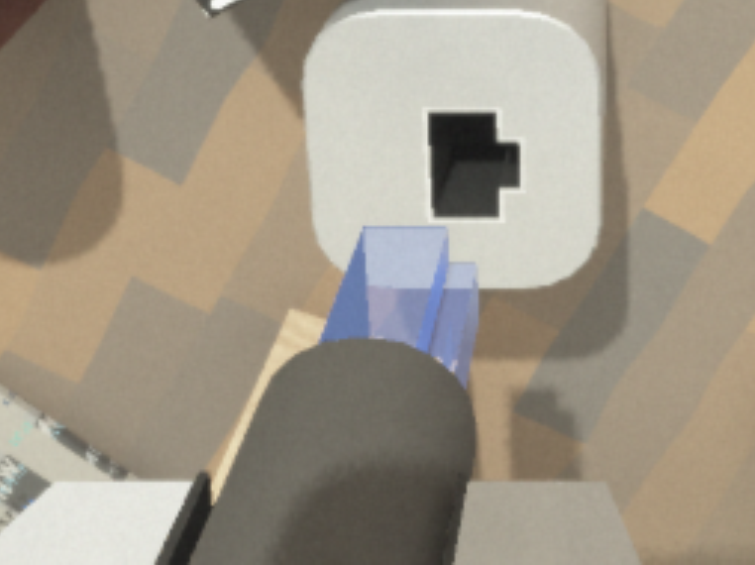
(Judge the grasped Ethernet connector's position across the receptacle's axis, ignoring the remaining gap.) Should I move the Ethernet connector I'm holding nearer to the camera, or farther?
I should move it farther.
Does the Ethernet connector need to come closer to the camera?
No.
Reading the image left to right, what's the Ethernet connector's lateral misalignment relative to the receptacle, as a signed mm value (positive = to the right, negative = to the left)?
-1.7 mm
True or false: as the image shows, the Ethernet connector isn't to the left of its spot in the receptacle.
False
